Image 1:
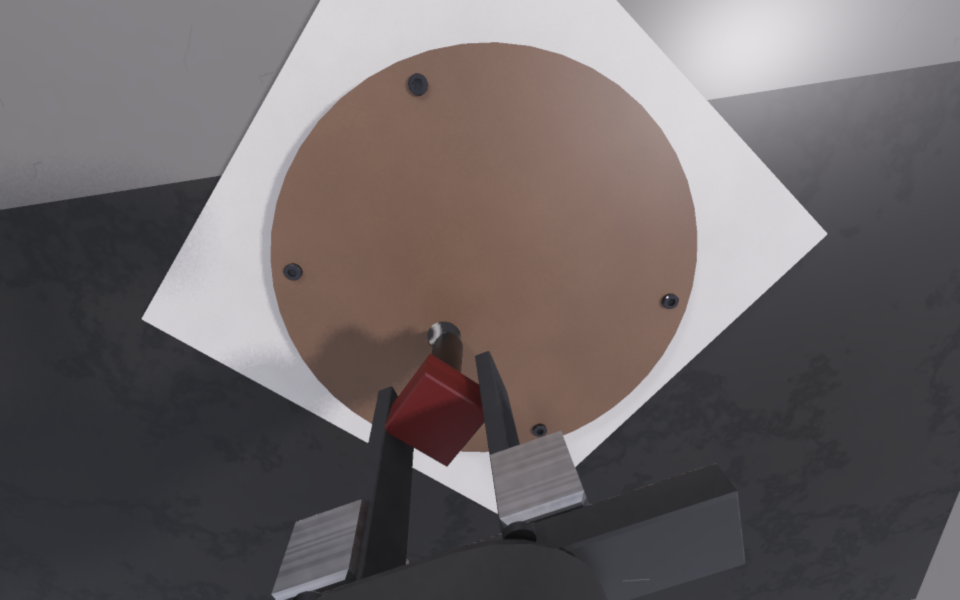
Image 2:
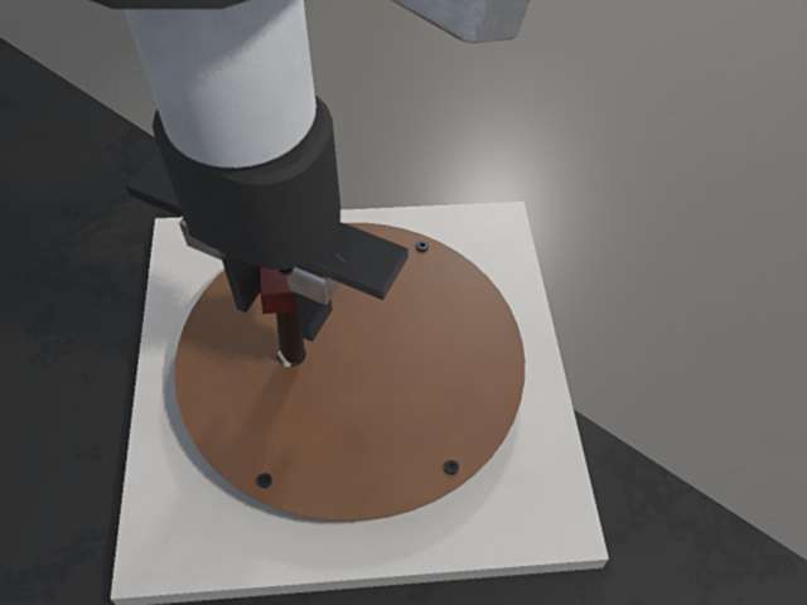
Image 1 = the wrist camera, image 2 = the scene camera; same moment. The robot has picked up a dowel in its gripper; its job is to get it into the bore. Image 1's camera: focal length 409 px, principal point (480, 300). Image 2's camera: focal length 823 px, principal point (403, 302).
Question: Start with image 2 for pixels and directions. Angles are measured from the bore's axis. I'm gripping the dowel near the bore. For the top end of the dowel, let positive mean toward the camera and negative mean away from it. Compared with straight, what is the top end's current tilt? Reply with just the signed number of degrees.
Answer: -4
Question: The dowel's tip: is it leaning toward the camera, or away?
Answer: toward
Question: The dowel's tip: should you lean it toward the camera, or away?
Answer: away
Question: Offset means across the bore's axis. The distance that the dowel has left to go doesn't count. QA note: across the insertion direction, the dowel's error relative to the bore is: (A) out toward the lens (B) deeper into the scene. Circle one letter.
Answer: A
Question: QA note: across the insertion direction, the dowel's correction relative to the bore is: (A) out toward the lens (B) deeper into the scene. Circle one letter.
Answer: B
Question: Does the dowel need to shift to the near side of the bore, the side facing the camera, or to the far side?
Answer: far
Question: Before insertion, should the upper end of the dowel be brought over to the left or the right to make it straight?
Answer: left
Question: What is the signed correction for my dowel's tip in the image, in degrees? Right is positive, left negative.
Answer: 2°
